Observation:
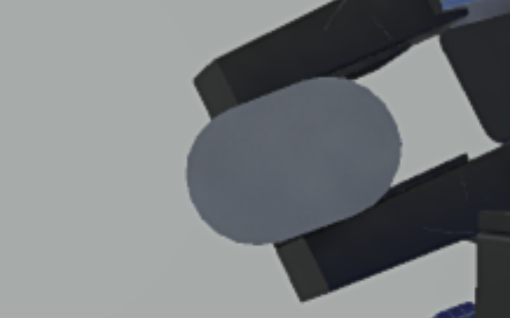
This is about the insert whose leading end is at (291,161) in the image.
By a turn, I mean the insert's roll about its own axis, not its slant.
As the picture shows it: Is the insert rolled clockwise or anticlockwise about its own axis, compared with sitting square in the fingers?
clockwise
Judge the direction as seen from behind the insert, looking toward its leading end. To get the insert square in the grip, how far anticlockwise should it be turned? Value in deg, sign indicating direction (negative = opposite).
-5
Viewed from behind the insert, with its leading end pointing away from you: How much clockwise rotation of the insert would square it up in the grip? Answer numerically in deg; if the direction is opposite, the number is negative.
+5
